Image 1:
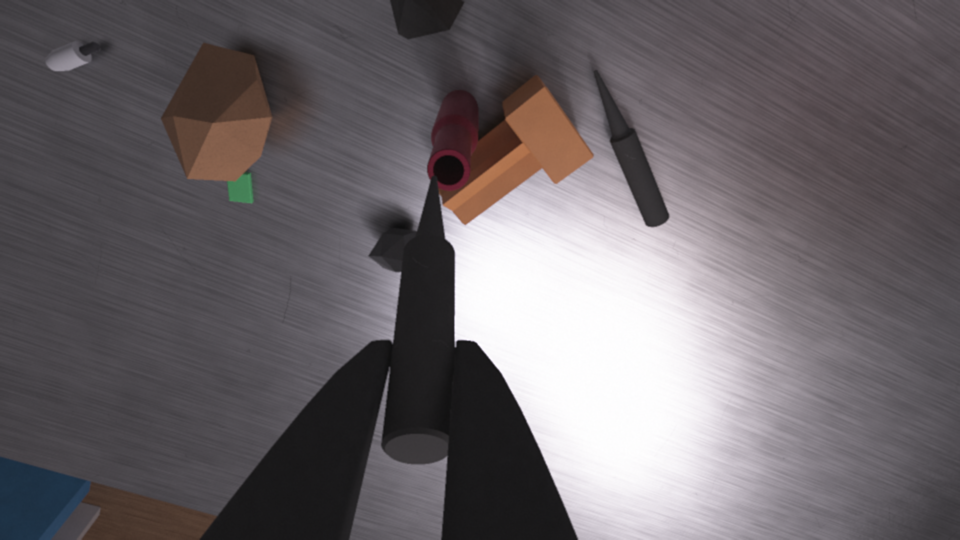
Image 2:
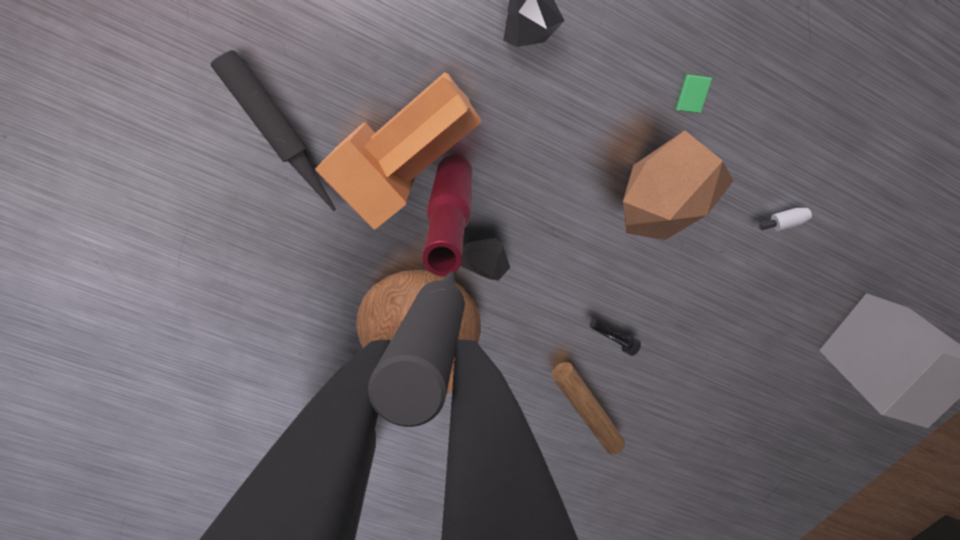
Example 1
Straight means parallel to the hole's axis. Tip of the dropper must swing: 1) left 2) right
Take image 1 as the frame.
2
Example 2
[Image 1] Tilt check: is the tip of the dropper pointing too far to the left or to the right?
left
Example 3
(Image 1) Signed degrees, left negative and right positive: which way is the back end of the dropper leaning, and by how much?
+5°
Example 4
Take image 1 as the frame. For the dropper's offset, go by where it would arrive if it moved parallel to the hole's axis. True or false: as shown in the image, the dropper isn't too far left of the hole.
False
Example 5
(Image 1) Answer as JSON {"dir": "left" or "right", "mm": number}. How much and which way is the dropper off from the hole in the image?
{"dir": "left", "mm": 5.1}
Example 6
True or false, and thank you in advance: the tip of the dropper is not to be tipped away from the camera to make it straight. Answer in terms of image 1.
False
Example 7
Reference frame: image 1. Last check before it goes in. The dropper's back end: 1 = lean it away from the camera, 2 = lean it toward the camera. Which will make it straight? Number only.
2
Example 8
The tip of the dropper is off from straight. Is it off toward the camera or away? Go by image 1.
toward
